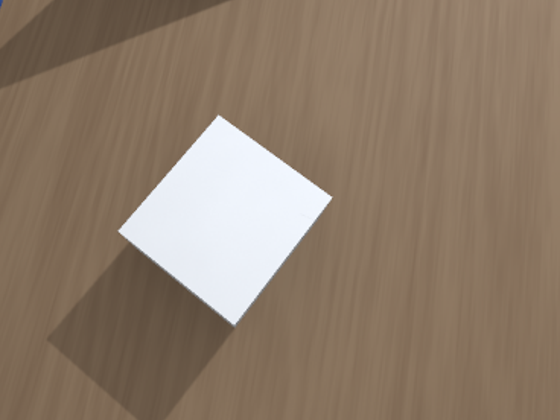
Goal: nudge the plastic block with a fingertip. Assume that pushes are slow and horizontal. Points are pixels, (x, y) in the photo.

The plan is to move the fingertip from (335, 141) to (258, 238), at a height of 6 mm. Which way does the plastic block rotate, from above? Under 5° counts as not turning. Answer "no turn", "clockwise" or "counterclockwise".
clockwise
